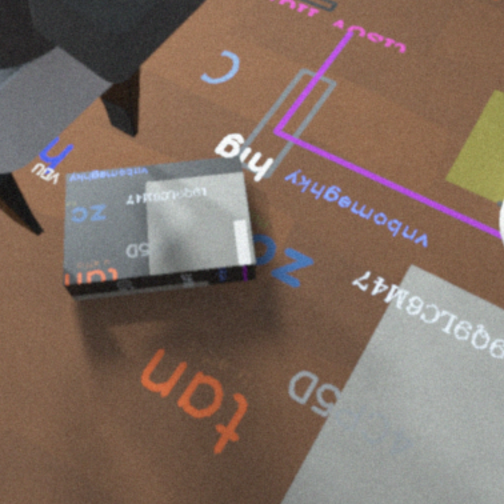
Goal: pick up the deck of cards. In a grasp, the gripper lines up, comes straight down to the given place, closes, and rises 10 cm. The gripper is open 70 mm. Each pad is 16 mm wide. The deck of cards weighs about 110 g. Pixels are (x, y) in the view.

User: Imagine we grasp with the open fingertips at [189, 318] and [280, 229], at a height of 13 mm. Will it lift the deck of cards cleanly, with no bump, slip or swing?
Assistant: No.
